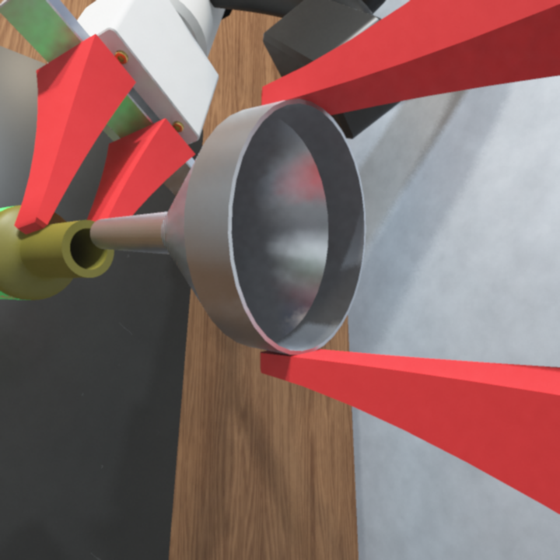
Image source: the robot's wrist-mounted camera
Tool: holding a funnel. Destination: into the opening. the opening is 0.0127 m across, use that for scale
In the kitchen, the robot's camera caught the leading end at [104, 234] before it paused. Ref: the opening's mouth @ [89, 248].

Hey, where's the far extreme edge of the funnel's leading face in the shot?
[117, 233]
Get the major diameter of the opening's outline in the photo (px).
42 px
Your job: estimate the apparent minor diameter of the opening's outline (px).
37 px
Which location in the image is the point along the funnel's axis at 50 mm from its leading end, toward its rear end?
[229, 232]
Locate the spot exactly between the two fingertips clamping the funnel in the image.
[273, 232]
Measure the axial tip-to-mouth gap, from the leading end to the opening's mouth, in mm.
7.7 mm
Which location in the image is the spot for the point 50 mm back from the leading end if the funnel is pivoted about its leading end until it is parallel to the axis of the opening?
[235, 221]
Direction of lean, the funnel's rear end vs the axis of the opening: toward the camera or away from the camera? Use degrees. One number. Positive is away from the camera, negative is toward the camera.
-3
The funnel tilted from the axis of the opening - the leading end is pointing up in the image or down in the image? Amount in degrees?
up, 3°
